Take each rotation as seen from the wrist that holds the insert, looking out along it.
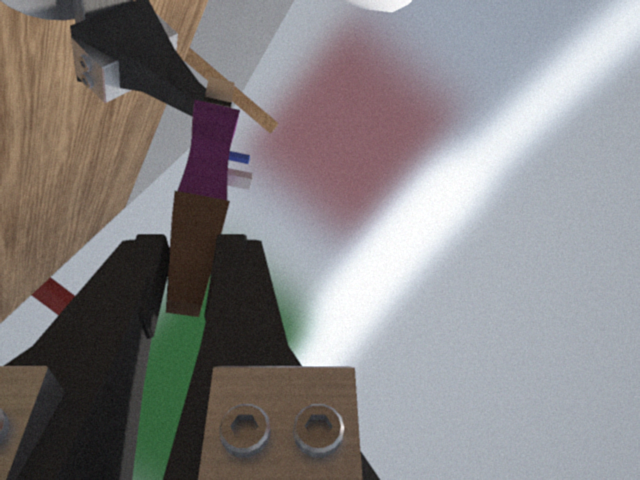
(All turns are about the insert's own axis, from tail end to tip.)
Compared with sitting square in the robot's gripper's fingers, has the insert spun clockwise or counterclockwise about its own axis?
clockwise
